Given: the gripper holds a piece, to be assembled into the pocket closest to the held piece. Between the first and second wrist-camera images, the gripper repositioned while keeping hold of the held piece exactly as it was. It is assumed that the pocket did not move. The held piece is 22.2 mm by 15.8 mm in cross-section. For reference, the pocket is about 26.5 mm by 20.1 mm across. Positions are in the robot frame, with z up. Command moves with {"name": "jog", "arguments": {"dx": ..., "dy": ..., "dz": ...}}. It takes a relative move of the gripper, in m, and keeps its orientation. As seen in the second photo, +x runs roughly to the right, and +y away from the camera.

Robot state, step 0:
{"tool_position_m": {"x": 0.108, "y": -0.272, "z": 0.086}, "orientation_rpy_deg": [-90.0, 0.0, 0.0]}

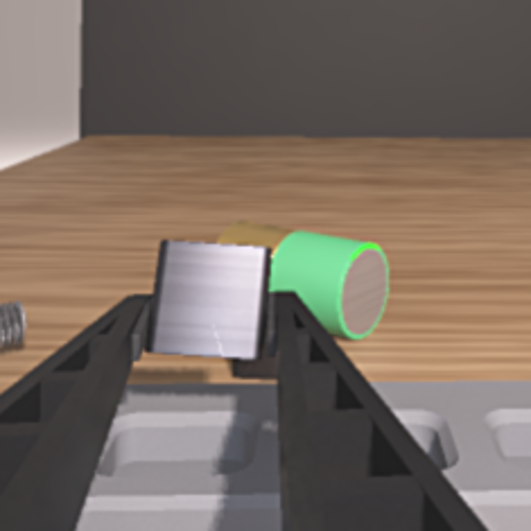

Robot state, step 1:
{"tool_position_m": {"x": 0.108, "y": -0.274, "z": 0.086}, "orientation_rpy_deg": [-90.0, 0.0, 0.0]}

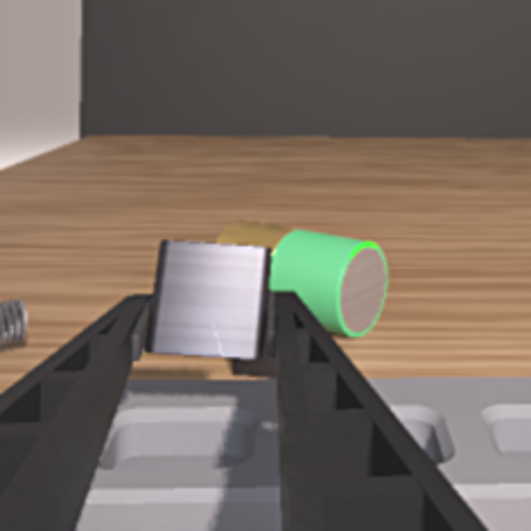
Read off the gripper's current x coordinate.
0.108 m
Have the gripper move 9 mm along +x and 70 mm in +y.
{"name": "jog", "arguments": {"dx": 0.009, "dy": 0.070, "dz": 0.000}}
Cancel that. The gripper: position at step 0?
{"x": 0.108, "y": -0.272, "z": 0.086}
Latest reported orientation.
[-90.0, 0.0, 0.0]
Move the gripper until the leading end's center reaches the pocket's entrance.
{"name": "jog", "arguments": {"dx": -0.005, "dy": 0.000, "dz": -0.015}}
